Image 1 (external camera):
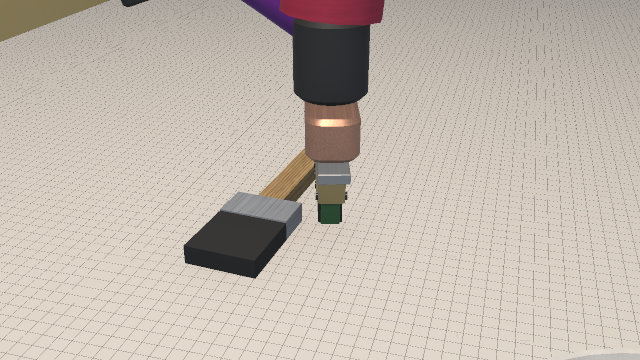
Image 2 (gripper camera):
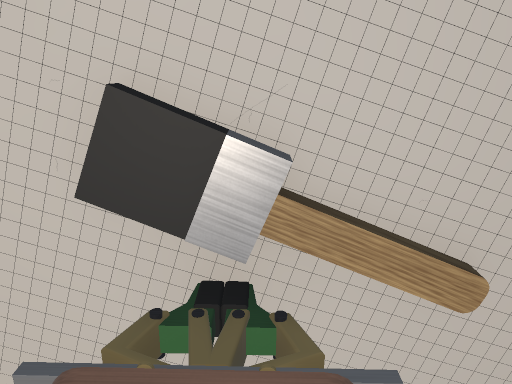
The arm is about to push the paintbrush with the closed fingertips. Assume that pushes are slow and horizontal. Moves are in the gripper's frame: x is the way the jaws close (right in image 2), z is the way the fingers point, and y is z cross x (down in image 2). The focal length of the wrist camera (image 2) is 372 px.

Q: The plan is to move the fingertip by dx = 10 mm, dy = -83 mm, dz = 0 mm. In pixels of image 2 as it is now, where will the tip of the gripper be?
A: (249, 93)

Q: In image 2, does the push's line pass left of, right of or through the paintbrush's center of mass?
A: Left of it

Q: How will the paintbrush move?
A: It slides, and turns clockwise by about 30° (seen from above).
